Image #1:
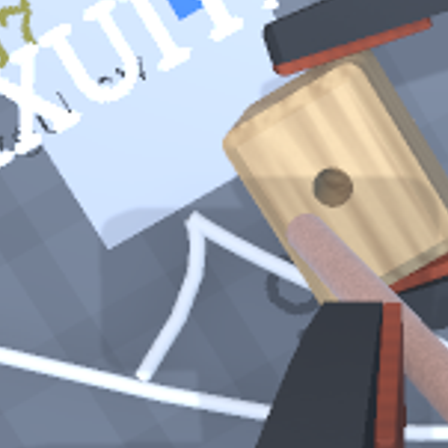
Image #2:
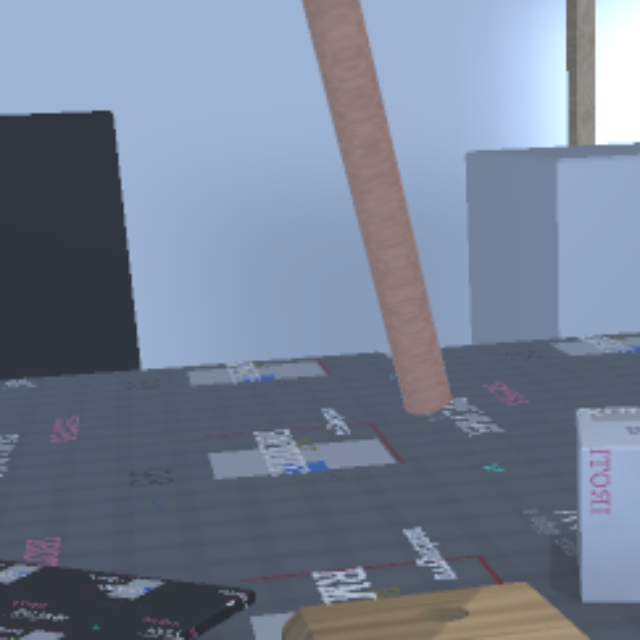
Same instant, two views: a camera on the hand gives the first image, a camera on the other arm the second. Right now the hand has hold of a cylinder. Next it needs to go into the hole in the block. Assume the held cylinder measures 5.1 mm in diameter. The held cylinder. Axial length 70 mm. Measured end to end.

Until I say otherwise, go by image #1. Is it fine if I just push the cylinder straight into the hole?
No. Tilt the cylinder's rear end 20° left and 3° up in the image, pivoting on its tip. Shift the cylinder 2 mm right and 1 mm up in the image. Then guide it straight in.
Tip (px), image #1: [305, 232]
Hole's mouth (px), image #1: [332, 187]
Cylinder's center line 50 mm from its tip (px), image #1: [436, 371]
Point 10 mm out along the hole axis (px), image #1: [327, 202]
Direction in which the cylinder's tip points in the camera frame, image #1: [-0.33, -0.26, 0.91]
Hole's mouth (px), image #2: [443, 614]
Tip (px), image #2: [428, 402]
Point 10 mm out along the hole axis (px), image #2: [438, 525]
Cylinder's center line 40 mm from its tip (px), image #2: [334, 15]
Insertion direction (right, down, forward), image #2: [0.05, 0.96, 0.28]
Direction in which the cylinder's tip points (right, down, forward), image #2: [0.21, 0.81, 0.55]
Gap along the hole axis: 23 mm
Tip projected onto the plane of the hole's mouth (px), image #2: [439, 609]
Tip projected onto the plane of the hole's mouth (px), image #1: [320, 194]
